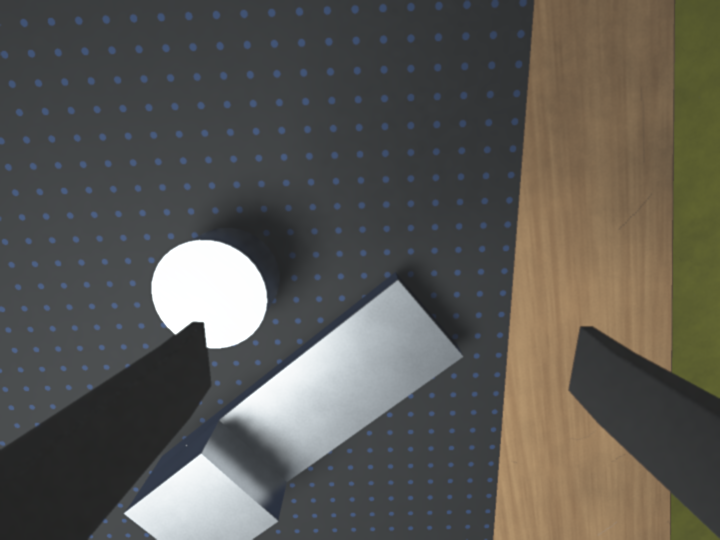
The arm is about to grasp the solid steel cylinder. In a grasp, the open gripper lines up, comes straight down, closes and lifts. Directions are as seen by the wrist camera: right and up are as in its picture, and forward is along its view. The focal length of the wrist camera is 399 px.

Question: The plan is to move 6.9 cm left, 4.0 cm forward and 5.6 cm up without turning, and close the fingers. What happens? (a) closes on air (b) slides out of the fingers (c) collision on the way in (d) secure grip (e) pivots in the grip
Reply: a

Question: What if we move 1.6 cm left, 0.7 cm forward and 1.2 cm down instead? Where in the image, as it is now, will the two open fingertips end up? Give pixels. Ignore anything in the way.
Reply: (166, 387) and (510, 392)

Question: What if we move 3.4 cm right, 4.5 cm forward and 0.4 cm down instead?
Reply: (332, 342) and (597, 345)

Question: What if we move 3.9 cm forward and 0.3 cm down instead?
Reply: (244, 340) and (520, 344)

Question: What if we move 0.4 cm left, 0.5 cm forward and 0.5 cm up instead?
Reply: (200, 336) and (551, 340)

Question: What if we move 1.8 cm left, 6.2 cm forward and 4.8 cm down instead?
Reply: (221, 432) and (462, 435)

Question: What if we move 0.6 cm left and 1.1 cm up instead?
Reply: (189, 318) and (554, 323)

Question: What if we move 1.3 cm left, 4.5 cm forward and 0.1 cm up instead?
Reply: (217, 328) and (484, 331)
